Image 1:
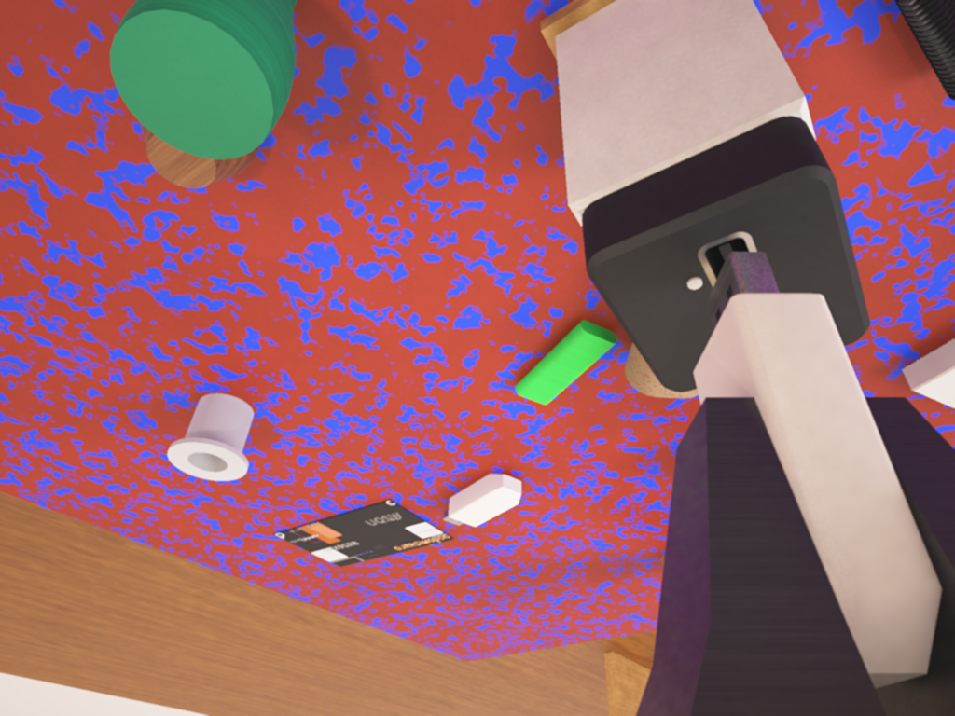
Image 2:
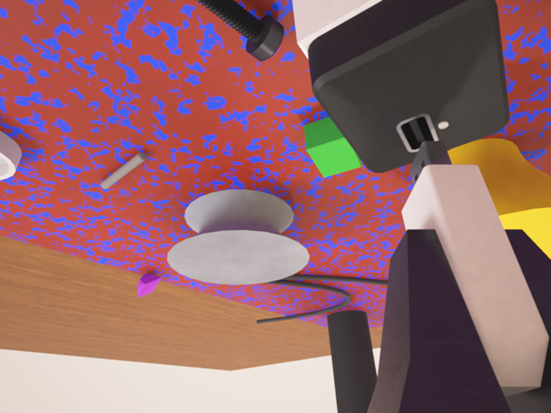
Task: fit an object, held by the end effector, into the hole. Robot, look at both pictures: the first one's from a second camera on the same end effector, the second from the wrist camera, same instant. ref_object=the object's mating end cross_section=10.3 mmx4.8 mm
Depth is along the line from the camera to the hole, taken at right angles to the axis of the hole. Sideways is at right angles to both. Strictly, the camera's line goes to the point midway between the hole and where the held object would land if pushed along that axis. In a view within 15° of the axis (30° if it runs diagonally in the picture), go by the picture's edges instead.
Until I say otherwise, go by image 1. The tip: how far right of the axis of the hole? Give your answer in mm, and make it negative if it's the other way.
-0.2

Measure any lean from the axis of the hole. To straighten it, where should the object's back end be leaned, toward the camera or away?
It should be leaned toward the camera.

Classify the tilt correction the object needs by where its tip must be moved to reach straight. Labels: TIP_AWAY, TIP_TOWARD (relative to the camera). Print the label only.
TIP_AWAY

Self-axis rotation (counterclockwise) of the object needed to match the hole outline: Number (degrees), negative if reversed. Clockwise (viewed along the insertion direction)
32.6

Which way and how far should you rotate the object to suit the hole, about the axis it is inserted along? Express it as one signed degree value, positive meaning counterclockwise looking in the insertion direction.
+32.6°

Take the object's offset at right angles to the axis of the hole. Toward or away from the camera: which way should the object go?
Away from the camera
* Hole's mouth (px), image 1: [733, 268]
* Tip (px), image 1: [734, 277]
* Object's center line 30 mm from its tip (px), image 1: [800, 490]
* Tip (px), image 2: [425, 156]
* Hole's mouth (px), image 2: [417, 134]
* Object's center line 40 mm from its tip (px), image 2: [482, 336]
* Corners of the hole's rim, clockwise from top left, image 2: [399, 125], [424, 115], [435, 142], [412, 150]
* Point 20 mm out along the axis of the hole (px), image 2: [441, 210]
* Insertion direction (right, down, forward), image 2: [-0.04, -0.86, 0.51]
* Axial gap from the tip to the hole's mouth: 4.5 mm
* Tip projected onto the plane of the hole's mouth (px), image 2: [420, 140]
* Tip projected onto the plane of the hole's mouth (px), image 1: [727, 254]

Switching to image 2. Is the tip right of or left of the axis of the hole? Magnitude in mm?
Right, 0.2 mm
